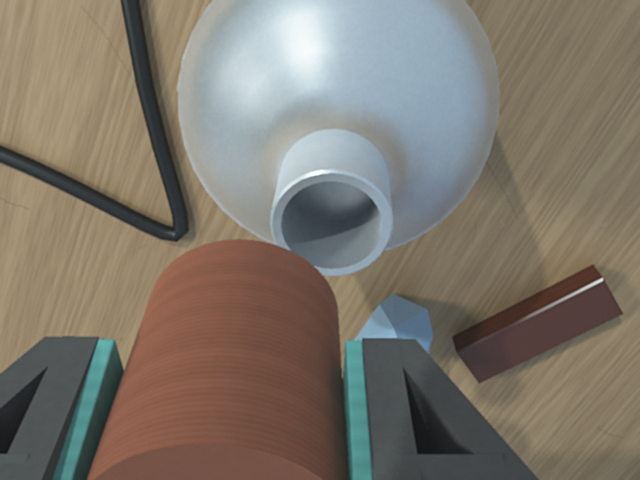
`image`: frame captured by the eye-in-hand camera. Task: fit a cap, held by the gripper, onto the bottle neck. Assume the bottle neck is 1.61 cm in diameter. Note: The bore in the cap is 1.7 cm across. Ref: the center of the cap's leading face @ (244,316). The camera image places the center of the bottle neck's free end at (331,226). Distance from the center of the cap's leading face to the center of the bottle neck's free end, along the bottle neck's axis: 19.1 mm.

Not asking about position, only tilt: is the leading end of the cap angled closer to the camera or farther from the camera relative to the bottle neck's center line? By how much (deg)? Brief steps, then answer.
If it were straight, the cap would be seen about 39° from end-on
It's seen about 40° from end-on
Its back end leans 40 - 39 = 1° farther from the camera, so its leading end points closer to the camera
Answer: Closer, 1°
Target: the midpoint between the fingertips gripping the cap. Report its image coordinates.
(235,377)
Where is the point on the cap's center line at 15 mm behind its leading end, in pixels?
(229,429)
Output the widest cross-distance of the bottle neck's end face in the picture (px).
123 px
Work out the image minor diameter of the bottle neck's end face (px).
106 px
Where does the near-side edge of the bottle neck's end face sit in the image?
(340,171)
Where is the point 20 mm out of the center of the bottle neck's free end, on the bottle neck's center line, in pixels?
(326,324)
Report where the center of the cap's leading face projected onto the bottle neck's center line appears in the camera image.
(326,318)
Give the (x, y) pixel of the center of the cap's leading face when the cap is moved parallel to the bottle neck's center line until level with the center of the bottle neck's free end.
(265,225)
